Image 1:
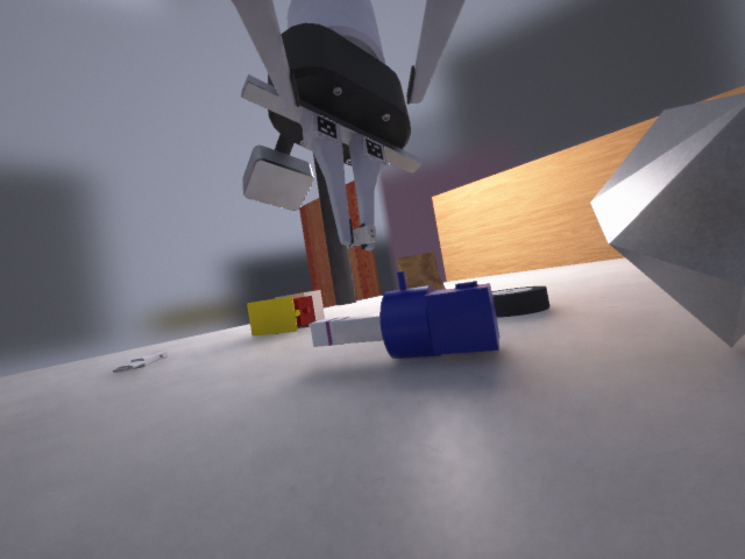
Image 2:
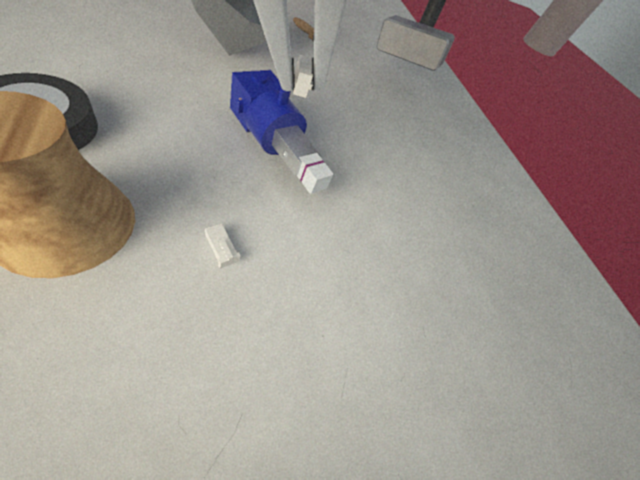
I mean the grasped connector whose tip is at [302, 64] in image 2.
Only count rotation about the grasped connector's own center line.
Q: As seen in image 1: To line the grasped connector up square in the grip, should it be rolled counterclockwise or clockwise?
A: clockwise
